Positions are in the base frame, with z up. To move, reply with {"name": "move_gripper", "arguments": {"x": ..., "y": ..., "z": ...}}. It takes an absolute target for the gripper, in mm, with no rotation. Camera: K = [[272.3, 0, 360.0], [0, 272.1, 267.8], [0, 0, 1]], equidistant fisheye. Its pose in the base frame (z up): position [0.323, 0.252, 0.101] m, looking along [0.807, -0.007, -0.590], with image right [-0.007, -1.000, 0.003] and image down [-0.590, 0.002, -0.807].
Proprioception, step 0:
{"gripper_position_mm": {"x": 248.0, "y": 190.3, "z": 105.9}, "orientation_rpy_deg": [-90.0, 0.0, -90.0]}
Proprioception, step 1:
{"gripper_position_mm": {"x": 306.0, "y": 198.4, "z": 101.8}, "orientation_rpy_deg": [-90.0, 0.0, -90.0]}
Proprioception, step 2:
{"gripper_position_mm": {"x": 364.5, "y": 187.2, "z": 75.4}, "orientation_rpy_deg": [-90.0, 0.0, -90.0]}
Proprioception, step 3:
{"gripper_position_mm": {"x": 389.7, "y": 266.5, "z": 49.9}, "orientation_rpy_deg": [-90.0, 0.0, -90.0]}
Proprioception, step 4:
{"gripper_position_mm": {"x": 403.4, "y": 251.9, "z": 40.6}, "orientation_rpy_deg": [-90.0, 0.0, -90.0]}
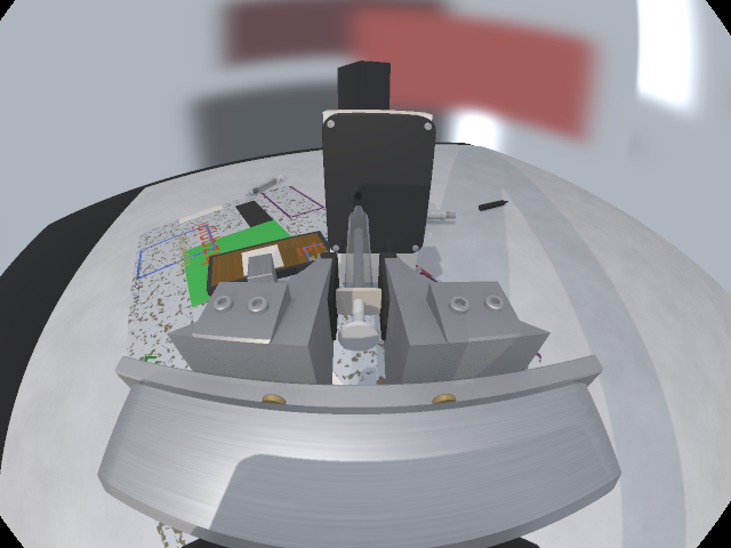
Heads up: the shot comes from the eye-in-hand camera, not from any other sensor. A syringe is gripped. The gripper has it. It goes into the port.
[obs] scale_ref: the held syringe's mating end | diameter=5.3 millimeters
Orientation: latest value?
[-90.0, 0.0, -90.0]
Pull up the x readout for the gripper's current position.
403.4
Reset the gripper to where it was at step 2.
{"name": "move_gripper", "arguments": {"x": 364.5, "y": 187.2, "z": 75.4}}
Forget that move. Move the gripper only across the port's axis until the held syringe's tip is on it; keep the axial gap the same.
{"name": "move_gripper", "arguments": {"x": 403.4, "y": 251.9, "z": 40.6}}
